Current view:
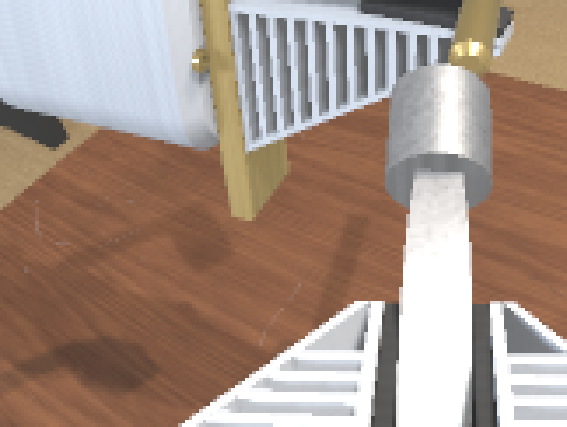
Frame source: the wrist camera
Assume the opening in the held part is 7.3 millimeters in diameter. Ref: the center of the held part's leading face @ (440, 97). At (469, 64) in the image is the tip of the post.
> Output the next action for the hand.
Tilt the held part's back end 9° to the left and 15° nearer to the camera, pivoting on its leading end. Move the held part 0.003 m to the right and 0.002 m nearer to the camera. Then guide it straight on.
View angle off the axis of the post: 31°
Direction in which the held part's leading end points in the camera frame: [0.01, -0.86, 0.50]
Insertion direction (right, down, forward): [0.12, -0.68, 0.73]
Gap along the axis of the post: 0.008 m
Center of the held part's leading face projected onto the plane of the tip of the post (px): (447, 70)
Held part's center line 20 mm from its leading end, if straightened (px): (419, 180)
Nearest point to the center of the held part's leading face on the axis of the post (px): (463, 91)
